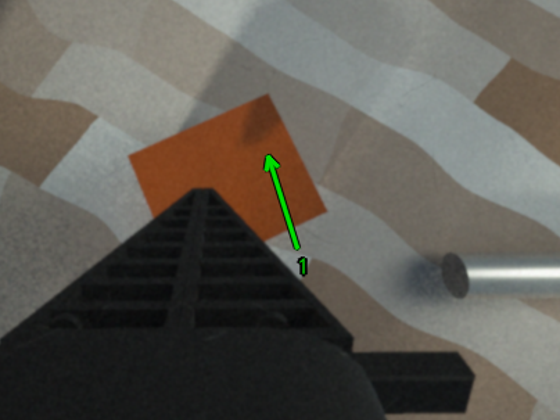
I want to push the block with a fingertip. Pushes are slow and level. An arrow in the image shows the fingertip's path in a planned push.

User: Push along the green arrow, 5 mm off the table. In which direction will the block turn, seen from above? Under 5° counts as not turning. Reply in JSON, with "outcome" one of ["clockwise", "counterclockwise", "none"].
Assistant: {"outcome": "counterclockwise"}
